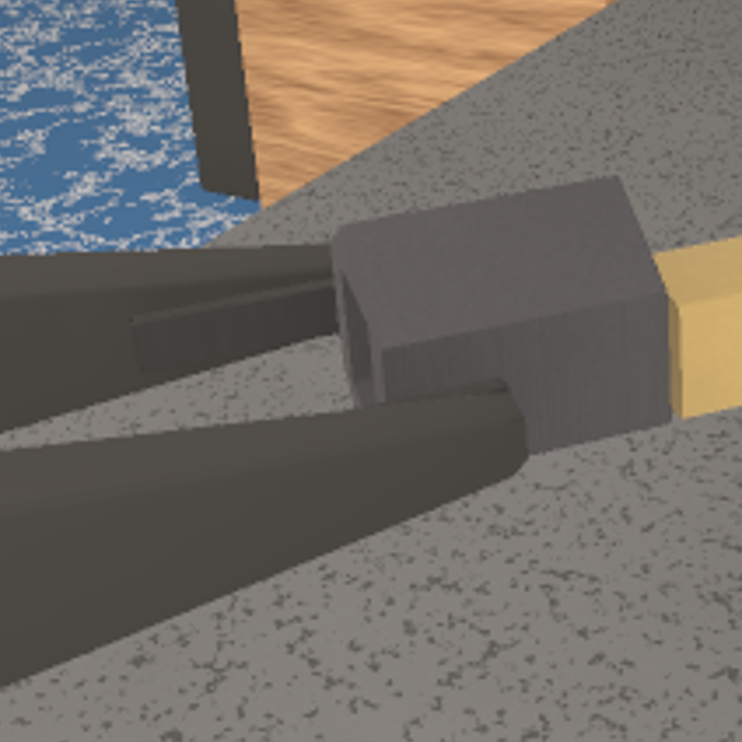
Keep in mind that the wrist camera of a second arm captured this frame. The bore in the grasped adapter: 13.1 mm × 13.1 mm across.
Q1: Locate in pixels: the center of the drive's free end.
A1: (656, 336)

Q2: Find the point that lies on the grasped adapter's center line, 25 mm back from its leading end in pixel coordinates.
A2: (377, 353)

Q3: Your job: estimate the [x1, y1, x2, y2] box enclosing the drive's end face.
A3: [631, 254, 683, 423]

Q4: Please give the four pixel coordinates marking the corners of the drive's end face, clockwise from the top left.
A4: (631, 254), (679, 307), (683, 423), (636, 363)

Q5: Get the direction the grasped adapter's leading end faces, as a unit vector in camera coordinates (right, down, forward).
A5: [0.95, -0.15, 0.27]

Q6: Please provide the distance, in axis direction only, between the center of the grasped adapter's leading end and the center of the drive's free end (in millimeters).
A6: 3 mm

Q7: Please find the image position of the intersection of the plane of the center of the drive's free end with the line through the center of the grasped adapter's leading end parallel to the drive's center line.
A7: (656, 296)

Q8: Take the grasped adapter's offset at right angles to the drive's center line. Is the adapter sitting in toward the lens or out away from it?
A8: in

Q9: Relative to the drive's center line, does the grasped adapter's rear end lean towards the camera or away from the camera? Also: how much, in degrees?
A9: 0°
